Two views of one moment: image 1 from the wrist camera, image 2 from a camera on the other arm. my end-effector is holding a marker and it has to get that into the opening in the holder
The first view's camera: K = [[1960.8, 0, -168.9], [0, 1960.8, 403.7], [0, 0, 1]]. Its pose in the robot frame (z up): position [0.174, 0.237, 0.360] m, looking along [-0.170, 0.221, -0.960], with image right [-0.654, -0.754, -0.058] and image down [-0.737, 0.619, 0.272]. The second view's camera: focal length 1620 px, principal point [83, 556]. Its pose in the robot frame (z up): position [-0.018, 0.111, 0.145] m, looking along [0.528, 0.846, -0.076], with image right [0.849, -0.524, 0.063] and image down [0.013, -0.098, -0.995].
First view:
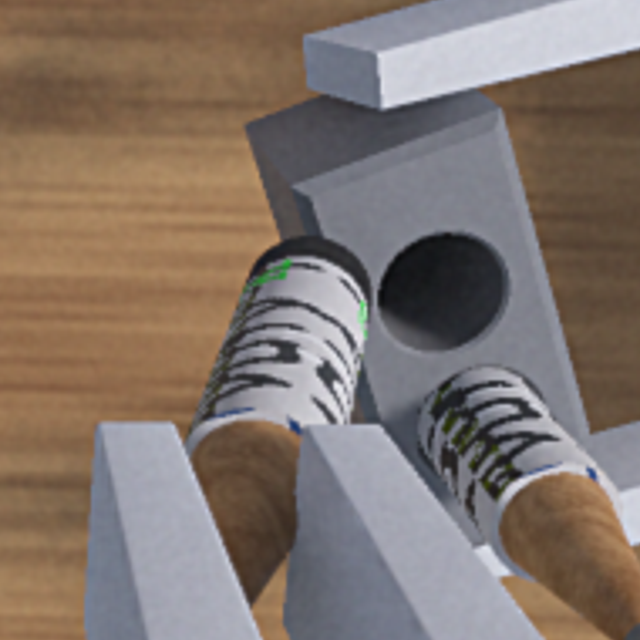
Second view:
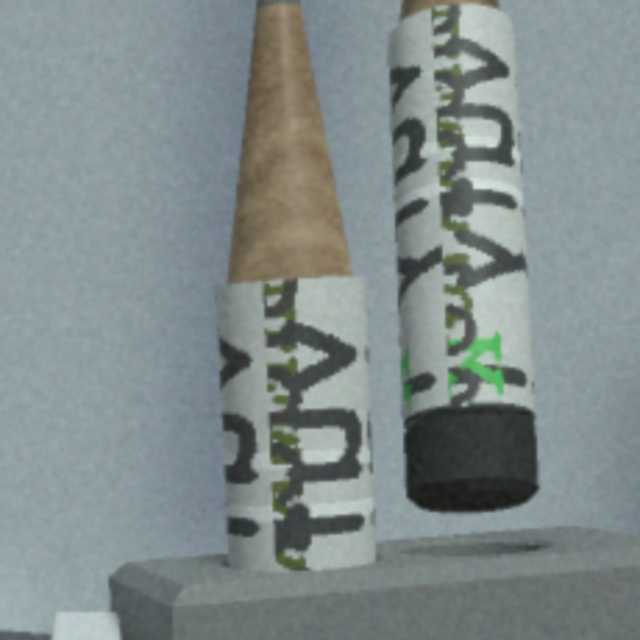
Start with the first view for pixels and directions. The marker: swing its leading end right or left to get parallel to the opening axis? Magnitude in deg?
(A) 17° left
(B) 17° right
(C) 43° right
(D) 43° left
A

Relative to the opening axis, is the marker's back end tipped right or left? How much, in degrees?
left, 17°
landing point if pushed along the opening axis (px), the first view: [303, 284]
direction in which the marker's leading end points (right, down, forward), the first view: [0.30, -0.36, 0.88]
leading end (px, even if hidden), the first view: [308, 292]
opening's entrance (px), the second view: [471, 546]
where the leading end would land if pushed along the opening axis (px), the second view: [473, 529]

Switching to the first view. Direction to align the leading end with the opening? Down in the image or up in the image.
down
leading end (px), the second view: [472, 501]
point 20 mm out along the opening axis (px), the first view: [495, 357]
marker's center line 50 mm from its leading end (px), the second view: [452, 72]
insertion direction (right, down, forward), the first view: [0.00, -0.38, 0.93]
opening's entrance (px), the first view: [441, 294]
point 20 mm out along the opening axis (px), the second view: [465, 342]
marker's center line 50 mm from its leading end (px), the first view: [260, 462]
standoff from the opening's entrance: 3.0 mm

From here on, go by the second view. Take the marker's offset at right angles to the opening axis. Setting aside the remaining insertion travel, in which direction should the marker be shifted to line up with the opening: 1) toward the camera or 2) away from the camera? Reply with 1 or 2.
1
